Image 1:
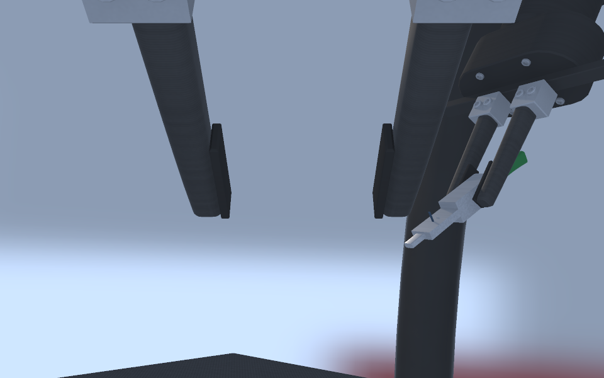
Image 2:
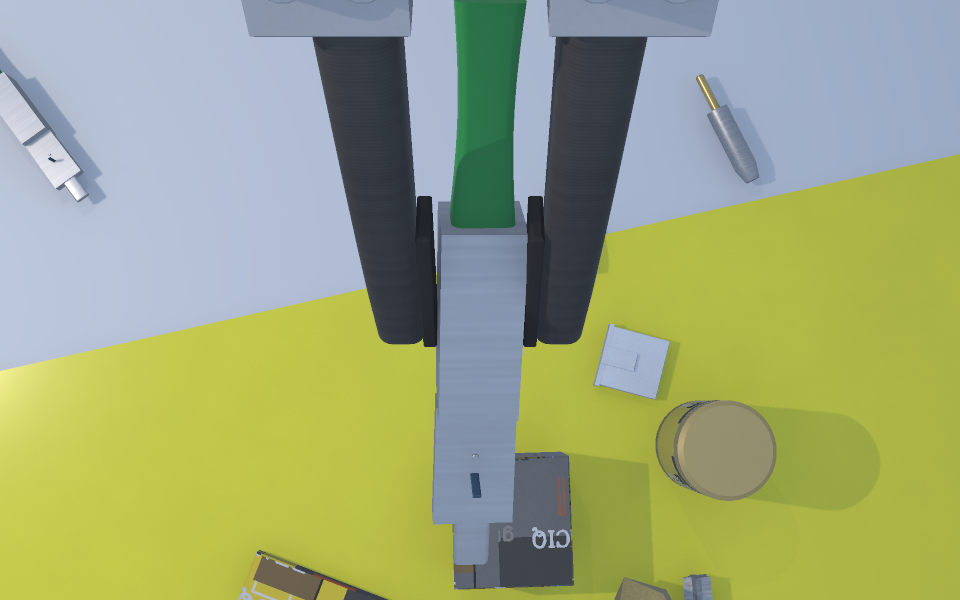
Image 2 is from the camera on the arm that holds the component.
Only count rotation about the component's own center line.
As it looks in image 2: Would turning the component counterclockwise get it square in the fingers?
no
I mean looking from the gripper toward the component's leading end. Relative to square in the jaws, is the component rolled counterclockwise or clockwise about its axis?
counterclockwise
